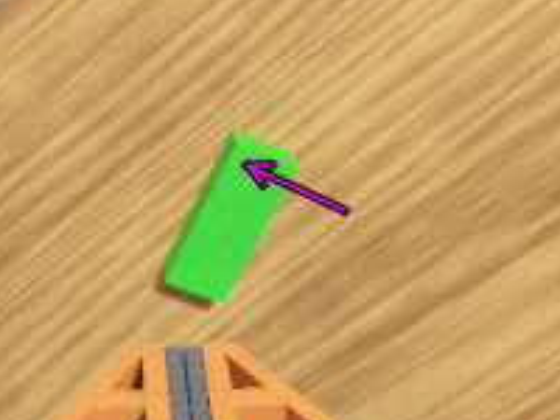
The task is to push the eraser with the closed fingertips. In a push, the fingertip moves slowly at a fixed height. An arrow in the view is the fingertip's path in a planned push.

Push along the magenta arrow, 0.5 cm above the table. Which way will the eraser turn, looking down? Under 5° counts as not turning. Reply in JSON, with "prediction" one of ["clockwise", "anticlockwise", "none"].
{"prediction": "anticlockwise"}
